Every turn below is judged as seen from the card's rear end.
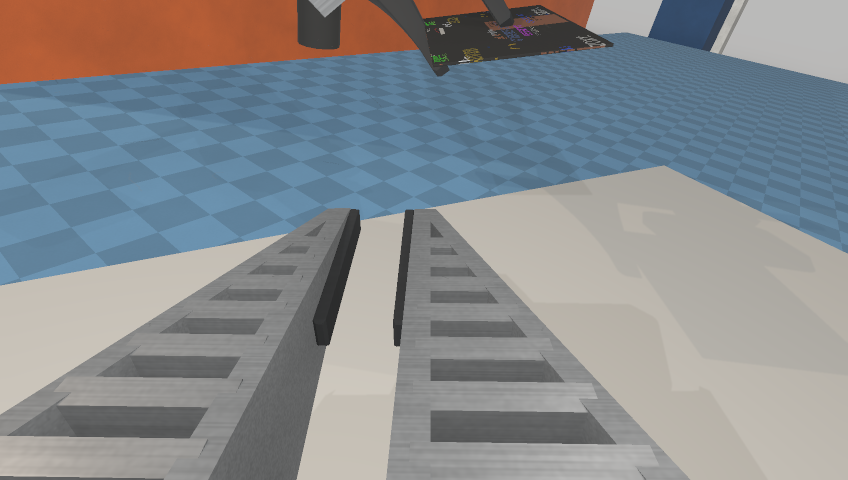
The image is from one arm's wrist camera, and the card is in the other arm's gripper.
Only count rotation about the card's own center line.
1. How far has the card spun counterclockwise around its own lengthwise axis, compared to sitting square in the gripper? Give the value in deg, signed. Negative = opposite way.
29

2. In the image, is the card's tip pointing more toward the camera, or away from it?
Toward

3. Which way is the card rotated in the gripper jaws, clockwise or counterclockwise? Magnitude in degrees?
29 degrees counterclockwise
